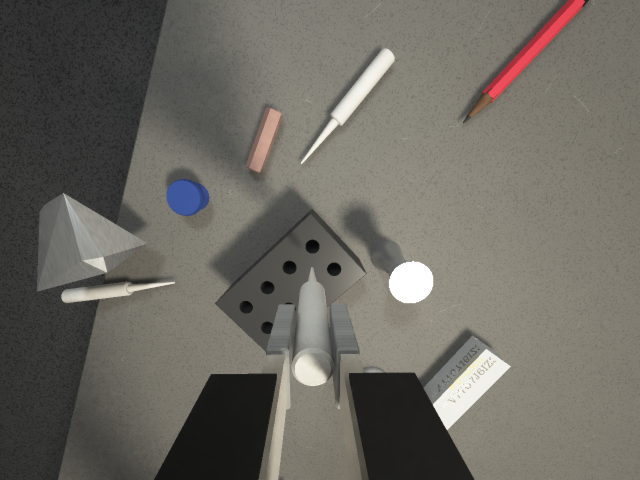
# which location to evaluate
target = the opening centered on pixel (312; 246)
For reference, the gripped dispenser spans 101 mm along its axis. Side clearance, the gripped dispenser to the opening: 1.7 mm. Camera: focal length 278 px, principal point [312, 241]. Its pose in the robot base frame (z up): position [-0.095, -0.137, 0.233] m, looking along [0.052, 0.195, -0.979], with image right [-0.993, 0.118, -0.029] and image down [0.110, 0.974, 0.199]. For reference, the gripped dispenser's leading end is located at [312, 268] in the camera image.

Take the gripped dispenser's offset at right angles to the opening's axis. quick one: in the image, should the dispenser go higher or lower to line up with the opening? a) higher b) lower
a
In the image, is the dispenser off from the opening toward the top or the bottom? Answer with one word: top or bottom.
bottom
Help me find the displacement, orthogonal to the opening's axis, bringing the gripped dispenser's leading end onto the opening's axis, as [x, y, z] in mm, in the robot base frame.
[-0.7, -9.5, 0.0]
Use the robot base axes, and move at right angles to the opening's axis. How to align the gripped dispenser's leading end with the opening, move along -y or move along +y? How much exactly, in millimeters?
-y, 9.5 mm
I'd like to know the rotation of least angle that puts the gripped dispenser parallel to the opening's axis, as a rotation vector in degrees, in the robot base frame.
[0, 2, 0]
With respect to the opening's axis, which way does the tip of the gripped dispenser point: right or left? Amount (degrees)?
left, 2 degrees
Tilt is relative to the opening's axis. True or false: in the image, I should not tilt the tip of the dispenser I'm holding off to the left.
True
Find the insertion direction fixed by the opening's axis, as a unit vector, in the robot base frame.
[0.00, 0.00, -1.00]
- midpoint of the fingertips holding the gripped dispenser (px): [312, 327]
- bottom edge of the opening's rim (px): [312, 253]
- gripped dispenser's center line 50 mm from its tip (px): [312, 298]
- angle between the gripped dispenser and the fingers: 0 degrees
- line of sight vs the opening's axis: 13 degrees
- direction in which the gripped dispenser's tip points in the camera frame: [0.00, -0.19, 0.98]
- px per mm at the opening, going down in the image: 1.4
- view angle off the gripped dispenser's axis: 16 degrees
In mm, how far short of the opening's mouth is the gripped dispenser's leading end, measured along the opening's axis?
Hard to tell from nearly end-on: roughly 10 to 30 mm. A look from the side would help.
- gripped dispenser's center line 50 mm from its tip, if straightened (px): [308, 299]
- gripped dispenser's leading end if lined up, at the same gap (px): [311, 253]
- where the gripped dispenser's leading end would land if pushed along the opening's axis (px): [313, 259]
